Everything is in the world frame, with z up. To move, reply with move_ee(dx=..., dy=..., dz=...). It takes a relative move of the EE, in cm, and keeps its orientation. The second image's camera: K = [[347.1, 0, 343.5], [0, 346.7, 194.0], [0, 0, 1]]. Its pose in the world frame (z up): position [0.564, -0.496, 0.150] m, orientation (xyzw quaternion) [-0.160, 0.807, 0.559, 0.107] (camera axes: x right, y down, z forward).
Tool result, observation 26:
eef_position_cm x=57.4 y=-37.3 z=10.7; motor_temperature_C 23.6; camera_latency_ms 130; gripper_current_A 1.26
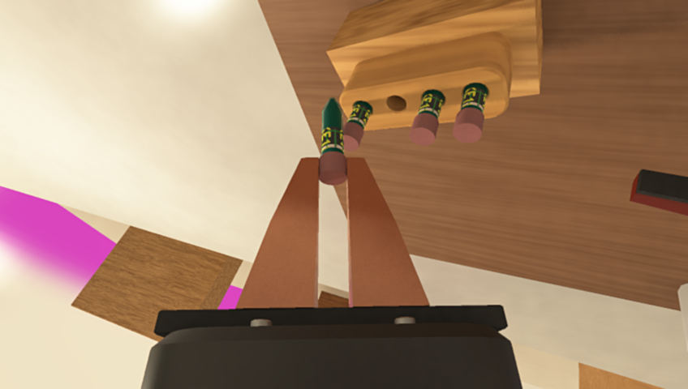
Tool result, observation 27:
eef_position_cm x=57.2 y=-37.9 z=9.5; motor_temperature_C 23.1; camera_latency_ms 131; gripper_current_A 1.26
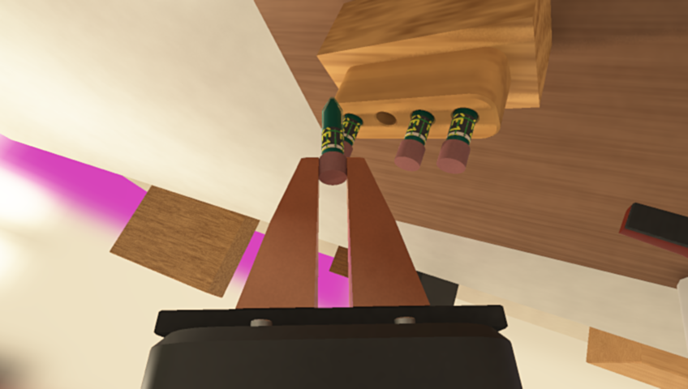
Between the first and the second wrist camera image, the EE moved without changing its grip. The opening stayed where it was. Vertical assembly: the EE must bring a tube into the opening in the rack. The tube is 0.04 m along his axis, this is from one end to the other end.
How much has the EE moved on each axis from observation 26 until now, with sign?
x=-0.2 y=-0.6 z=-1.2

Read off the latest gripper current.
1.26 A

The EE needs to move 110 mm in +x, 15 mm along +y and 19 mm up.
move_ee(dx=11.0, dy=1.5, dz=1.9)
